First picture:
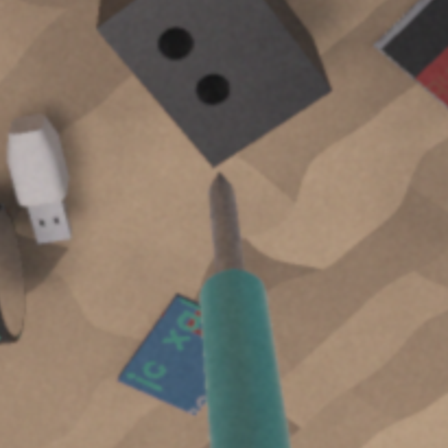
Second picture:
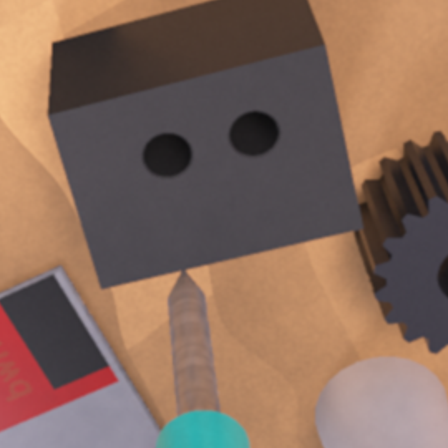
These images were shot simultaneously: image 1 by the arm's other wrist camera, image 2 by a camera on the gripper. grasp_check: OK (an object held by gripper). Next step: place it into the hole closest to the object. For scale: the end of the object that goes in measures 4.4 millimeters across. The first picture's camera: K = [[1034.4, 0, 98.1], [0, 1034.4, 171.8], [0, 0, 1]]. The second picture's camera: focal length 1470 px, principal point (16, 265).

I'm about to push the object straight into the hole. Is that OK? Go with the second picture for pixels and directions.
Yes. It's lined up and straight, so slide it straight in.
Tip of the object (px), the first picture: (219, 172)
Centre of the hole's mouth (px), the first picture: (213, 90)
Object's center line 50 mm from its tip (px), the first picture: (241, 365)
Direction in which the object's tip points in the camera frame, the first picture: [0.05, -0.49, 0.87]
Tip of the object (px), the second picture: (183, 272)
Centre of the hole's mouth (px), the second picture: (167, 156)
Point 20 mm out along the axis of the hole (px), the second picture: (174, 222)
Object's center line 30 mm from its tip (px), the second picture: (199, 418)
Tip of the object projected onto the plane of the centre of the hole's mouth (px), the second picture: (170, 152)
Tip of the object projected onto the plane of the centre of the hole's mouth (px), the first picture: (210, 89)
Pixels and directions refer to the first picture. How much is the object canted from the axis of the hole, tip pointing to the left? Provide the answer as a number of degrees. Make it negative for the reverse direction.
0
